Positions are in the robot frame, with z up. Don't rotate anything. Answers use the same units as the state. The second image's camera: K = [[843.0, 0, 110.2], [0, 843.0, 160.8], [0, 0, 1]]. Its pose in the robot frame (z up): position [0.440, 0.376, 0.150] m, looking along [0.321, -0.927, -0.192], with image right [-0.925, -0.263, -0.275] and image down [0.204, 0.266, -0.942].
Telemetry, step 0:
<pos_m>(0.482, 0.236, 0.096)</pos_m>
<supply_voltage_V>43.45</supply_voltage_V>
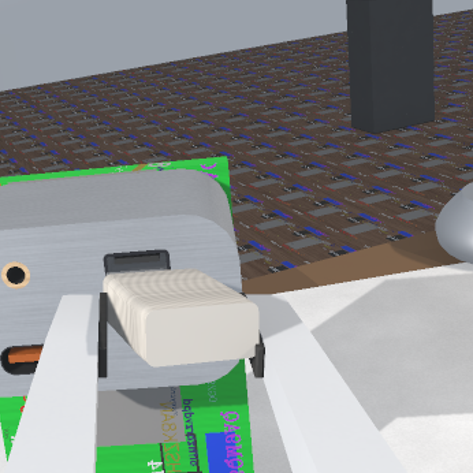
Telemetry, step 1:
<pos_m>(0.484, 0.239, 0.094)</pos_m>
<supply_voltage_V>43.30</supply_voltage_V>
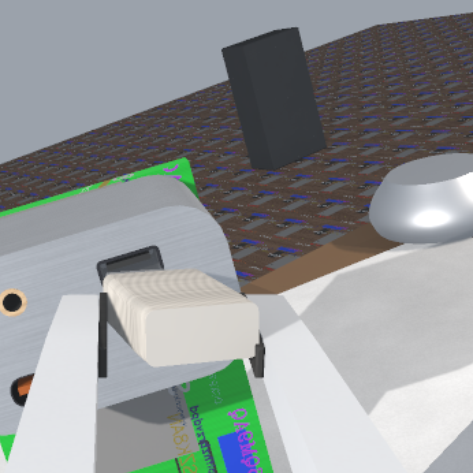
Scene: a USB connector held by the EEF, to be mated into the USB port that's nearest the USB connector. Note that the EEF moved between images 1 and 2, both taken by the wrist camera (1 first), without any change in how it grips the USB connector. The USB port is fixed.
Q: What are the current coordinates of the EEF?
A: (0.484, 0.239, 0.094)

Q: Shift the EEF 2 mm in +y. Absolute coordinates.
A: (0.484, 0.241, 0.094)

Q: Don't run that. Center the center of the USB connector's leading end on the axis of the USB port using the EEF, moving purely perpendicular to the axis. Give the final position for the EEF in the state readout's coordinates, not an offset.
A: (0.484, 0.239, 0.094)
